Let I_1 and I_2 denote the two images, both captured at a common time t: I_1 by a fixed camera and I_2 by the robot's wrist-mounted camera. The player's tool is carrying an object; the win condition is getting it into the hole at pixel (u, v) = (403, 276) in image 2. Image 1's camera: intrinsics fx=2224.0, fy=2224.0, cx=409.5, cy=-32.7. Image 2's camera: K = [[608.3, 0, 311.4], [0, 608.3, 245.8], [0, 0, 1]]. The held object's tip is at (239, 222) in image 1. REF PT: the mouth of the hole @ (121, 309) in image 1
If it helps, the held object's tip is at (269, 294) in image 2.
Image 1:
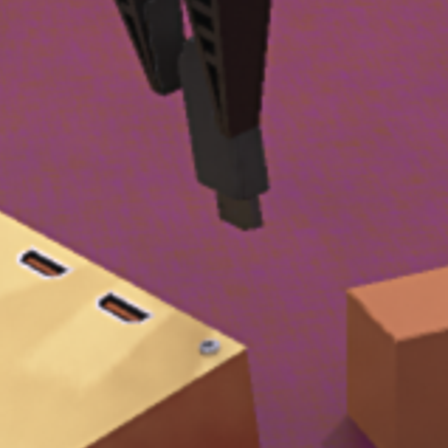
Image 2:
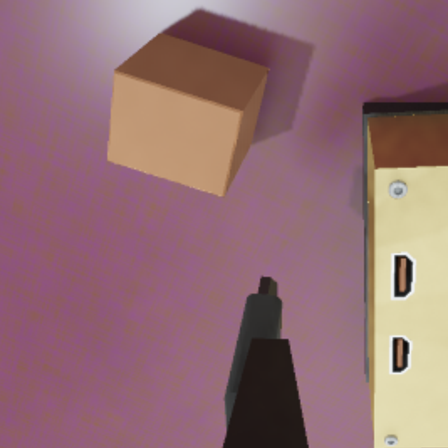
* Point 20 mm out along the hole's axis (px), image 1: (108, 232)
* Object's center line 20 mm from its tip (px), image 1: (226, 141)
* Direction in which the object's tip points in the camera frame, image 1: [0.12, 0.95, 0.29]
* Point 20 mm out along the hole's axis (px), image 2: (411, 326)
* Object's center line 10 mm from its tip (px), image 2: (263, 322)
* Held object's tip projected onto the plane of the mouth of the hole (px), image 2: (270, 286)
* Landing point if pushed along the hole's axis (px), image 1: (240, 235)
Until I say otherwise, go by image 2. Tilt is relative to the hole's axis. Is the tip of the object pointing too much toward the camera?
Yes
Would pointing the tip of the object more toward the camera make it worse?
Yes
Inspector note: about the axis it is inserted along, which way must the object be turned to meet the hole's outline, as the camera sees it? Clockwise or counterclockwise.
counterclockwise
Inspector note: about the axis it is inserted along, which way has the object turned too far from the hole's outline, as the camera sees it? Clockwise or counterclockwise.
clockwise
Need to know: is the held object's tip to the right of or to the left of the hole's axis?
Left
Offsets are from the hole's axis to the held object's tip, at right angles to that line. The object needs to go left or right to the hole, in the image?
Right
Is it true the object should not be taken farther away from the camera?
Yes
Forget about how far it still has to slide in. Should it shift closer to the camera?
Yes
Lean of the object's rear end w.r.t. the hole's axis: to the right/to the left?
Left
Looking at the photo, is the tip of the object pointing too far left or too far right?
It's pointing too far right.
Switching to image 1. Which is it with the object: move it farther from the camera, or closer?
Move it closer to the camera, 22 mm.
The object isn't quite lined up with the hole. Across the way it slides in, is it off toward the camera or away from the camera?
away
